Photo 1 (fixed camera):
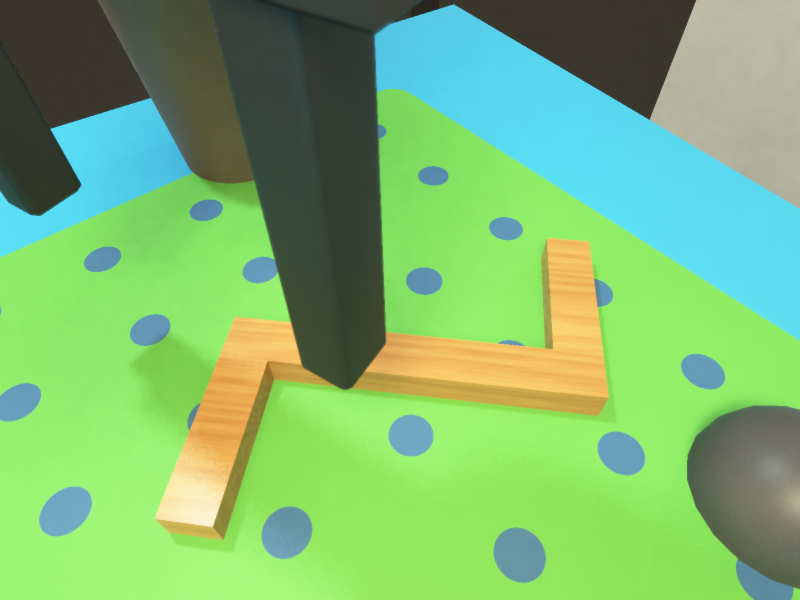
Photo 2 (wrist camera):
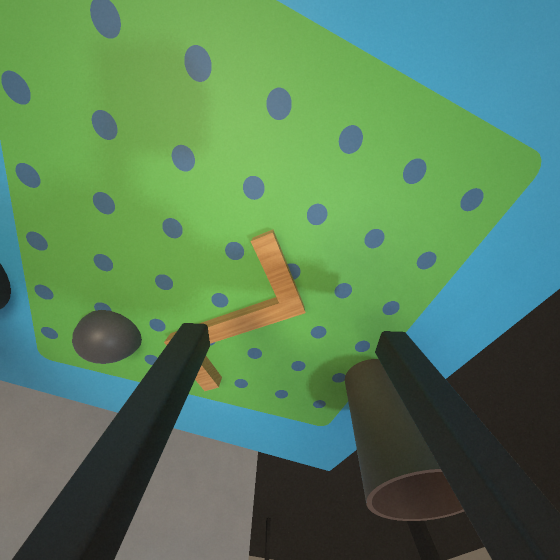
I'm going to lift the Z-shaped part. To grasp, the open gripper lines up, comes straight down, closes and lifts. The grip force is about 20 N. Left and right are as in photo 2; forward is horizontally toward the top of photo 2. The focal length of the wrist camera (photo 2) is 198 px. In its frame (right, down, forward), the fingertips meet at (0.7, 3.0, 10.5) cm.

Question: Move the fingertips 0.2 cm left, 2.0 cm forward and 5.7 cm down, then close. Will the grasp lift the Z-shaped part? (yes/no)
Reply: yes

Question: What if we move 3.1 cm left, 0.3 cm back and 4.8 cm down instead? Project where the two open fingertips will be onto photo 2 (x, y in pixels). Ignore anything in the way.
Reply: (190, 294) and (306, 299)

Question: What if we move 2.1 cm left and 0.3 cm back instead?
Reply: (171, 337) and (336, 343)

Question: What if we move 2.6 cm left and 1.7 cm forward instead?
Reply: (151, 306) and (330, 314)

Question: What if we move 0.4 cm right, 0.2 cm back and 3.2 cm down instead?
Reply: (232, 304) and (362, 310)
